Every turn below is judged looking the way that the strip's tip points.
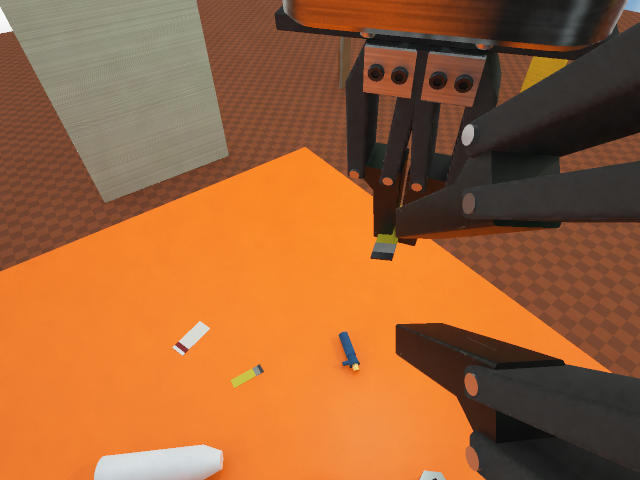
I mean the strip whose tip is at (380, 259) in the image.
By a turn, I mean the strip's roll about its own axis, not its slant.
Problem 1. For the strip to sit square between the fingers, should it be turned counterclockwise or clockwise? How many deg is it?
Counterclockwise, 14.4°
